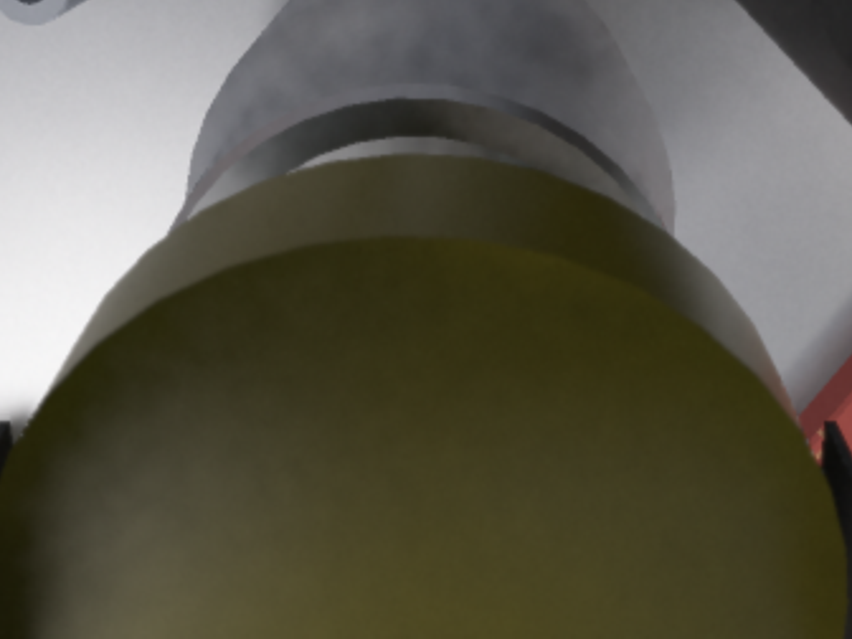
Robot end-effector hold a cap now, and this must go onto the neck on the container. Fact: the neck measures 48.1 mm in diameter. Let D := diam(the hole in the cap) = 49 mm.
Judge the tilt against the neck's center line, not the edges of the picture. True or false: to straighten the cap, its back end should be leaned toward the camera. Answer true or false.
true
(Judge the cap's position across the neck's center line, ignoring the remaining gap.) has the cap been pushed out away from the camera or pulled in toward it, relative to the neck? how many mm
pulled in toward the camera, 0.6 mm
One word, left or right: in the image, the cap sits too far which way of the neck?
right
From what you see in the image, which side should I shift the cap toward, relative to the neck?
The left
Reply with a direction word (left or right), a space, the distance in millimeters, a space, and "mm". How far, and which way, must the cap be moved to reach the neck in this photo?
left 1.2 mm
